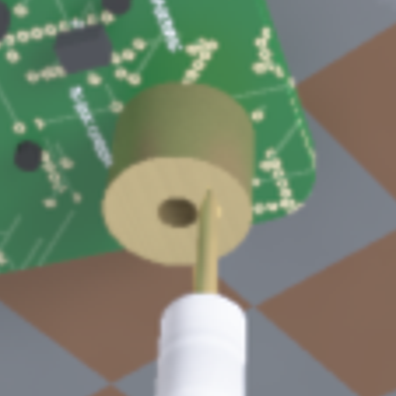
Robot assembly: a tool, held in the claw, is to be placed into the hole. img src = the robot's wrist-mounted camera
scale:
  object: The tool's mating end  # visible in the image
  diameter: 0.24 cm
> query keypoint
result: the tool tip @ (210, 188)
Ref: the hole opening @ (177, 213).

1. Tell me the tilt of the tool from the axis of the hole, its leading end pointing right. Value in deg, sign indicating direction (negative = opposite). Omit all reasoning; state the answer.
0
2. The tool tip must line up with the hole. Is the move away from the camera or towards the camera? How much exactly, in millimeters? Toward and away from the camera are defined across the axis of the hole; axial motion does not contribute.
away, 11.8 mm
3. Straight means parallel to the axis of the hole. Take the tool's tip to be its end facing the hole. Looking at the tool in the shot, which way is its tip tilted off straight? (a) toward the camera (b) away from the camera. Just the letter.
b
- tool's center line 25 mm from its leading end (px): (202, 347)
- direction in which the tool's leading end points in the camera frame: [-0.01, -0.64, 0.77]
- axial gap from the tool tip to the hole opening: 8.1 mm
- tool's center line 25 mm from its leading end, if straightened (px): (199, 354)
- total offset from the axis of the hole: 12.3 mm
